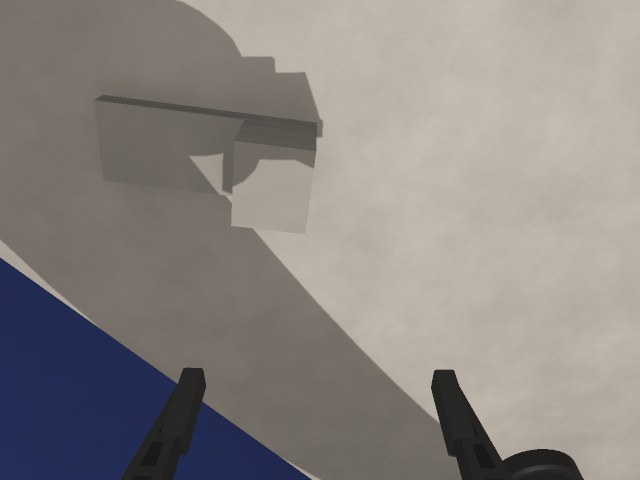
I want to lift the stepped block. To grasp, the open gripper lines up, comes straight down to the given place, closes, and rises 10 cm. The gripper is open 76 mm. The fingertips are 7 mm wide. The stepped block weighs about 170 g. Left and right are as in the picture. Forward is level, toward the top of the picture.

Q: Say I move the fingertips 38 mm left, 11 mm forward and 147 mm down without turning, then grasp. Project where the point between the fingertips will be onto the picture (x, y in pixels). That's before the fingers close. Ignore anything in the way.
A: (256, 175)

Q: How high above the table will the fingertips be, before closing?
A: 34 mm

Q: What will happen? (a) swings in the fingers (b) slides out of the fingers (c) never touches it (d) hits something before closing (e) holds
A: e
